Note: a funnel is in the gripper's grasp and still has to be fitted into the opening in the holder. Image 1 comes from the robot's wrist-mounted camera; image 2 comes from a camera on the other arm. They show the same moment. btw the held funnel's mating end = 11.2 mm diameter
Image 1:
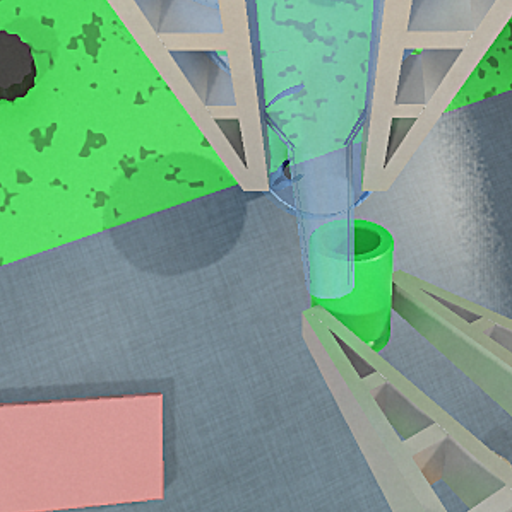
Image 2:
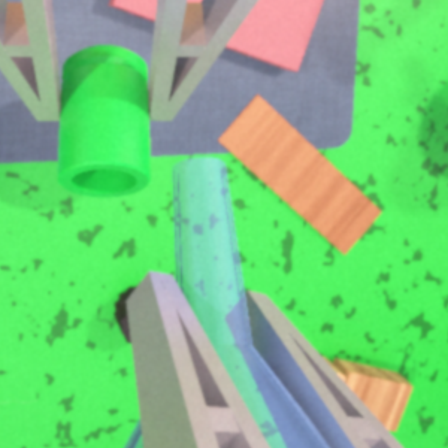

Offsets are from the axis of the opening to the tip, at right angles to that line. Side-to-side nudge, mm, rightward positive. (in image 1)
4.2 mm
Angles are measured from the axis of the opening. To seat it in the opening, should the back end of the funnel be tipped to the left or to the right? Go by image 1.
right
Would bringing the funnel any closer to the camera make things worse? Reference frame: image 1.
Yes
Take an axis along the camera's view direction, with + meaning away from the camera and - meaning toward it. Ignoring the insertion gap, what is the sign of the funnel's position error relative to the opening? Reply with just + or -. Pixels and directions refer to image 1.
-
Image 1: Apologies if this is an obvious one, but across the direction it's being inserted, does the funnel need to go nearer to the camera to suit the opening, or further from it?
further
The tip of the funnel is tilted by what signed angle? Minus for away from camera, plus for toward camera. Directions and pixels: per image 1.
+2°
